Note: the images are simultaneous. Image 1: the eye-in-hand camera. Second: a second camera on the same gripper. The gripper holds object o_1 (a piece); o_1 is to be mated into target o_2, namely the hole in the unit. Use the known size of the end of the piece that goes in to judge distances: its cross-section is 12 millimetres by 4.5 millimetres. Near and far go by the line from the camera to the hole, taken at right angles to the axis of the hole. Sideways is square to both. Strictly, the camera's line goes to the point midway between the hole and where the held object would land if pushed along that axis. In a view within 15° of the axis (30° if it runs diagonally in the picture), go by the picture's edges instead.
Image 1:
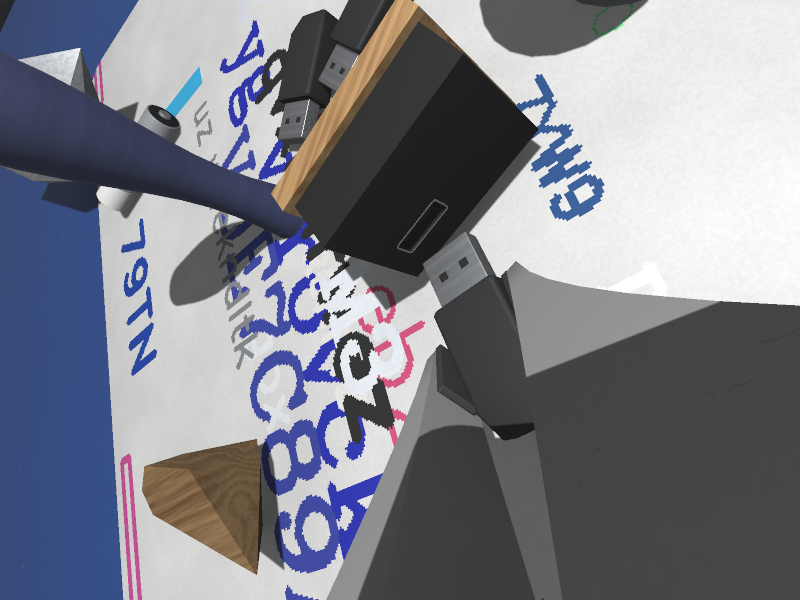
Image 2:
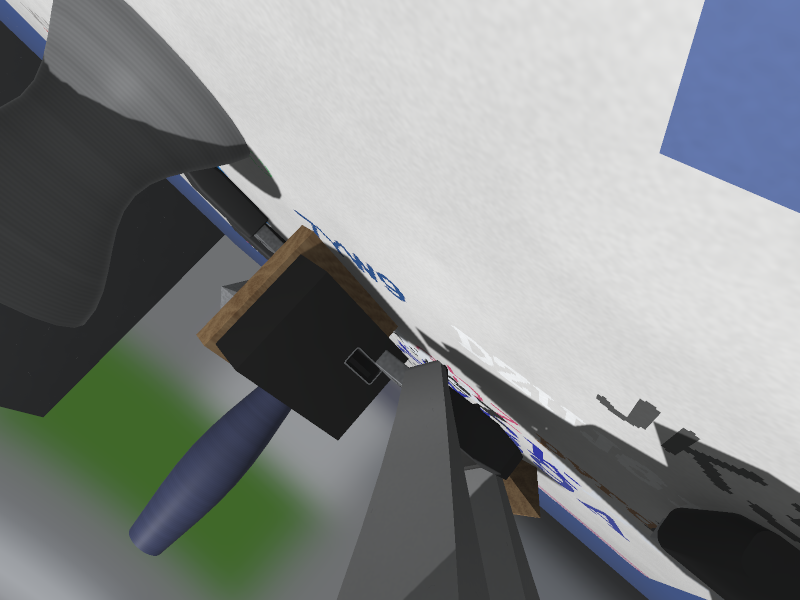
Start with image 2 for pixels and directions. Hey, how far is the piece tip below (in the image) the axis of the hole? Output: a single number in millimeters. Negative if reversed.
-4.4
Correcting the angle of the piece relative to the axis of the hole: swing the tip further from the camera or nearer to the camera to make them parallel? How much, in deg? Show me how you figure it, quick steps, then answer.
If it were straight, the piece would be seen about 47° from end-on
It's seen about 62° from end-on
Its tail end leans 62 - 47 = 15° further from the camera, so its tip points nearer to the camera
Final answer: Further, 15 deg
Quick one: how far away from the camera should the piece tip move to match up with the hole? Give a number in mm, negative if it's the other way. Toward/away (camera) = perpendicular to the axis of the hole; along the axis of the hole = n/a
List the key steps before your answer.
Image 2: tip at (387, 364), hole at (363, 366)
Image 1: tip at (448, 249), hole at (422, 227)
Let g be the gap along the axis, d the offset away from image 2's camera, and s the offset downward in image 2
s ≈ -4.4 mm
In image 2 it looks 4.3 mm out along the axis: 0.71 g + 0.7 d + 0.02 s = 4.3
In image 1 it looks 0.9 mm across the axis (right is positive): -0.95 d - 0.3 s = 0.9
Solving: g = 5.7 mm, d = 0.4 mm
Final answer: -0.4
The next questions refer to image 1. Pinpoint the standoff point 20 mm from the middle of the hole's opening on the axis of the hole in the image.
(479, 290)
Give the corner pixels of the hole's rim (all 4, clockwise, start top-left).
(434, 200), (447, 207), (411, 252), (397, 247)
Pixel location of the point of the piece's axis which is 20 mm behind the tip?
(488, 331)
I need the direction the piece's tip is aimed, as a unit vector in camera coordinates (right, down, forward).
[-0.35, -0.84, 0.42]
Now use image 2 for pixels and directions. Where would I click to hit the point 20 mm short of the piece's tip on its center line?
(445, 410)
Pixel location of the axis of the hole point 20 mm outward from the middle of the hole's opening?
(409, 405)
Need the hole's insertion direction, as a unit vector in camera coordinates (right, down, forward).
[-0.59, -0.37, 0.72]
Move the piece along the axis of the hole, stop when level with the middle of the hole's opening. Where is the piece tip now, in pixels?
(375, 354)
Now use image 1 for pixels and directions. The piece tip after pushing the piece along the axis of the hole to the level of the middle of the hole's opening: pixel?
(433, 233)
